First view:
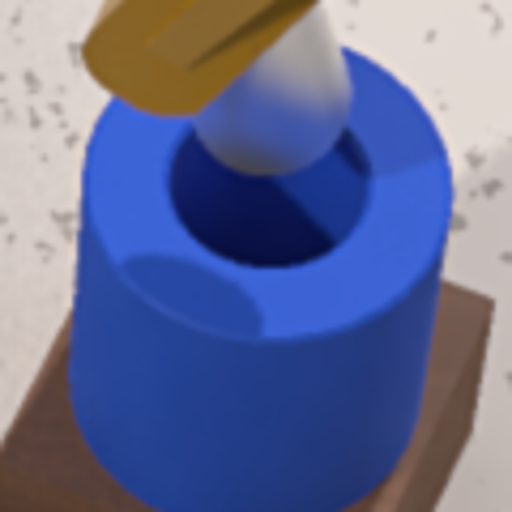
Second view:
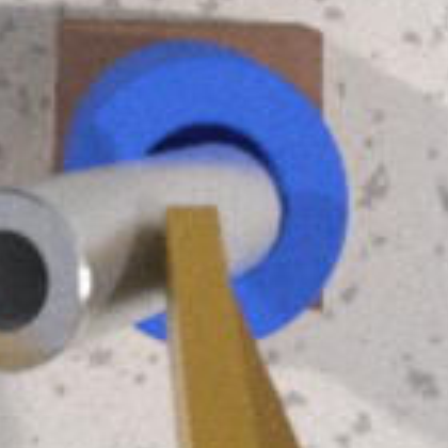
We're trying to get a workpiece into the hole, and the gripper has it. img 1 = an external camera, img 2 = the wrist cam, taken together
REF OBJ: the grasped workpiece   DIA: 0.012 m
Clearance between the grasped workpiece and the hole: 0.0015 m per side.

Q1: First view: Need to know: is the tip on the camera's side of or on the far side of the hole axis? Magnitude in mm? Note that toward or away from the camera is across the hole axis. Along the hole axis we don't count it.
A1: 0.2 mm to the far side
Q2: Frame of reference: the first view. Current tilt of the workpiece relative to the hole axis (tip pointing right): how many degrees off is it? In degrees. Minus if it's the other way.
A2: +8
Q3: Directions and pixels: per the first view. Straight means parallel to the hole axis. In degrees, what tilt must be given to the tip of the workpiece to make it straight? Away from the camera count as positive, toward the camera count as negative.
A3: -18°
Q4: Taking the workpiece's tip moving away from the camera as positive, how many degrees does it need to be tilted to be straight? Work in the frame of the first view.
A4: -18°
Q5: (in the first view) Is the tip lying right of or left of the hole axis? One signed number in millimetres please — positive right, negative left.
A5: -0.5
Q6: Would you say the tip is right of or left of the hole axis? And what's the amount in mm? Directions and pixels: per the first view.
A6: 0.5 mm left
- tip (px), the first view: (270, 97)
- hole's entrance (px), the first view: (268, 181)
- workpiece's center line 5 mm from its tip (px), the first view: (262, 78)
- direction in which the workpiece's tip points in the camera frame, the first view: [0.16, 0.18, 0.97]
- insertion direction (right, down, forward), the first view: [-0.01, 0.46, 0.89]
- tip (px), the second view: (216, 211)
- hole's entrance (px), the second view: (207, 201)
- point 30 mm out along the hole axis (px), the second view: (234, 250)
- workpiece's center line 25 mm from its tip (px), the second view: (135, 237)
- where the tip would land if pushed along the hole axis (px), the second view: (207, 195)
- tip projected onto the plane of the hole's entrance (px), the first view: (261, 178)
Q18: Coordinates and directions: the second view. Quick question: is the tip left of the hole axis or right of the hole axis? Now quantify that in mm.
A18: 0.0 mm
